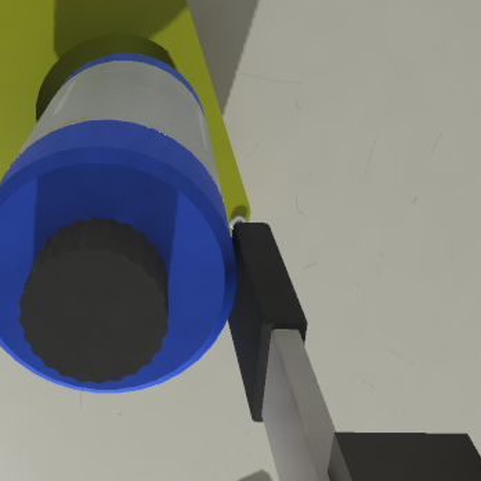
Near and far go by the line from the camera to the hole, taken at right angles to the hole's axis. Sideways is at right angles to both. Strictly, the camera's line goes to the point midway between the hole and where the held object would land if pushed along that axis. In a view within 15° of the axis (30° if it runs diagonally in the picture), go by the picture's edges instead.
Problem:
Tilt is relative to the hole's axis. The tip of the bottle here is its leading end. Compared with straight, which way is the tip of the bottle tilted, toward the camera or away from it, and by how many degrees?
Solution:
Away from the camera, 18°

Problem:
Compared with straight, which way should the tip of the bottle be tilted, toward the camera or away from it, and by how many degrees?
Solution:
Toward the camera, 18°

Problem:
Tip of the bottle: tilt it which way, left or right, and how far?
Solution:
9° to the left

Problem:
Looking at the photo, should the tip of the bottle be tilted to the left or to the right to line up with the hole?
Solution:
To the left.

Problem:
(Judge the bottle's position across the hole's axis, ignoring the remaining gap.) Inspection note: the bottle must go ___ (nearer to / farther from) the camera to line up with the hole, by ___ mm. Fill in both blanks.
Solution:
Nearer to, 1.0 mm

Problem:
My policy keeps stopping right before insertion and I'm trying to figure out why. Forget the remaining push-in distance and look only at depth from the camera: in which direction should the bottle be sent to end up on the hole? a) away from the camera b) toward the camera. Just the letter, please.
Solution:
b
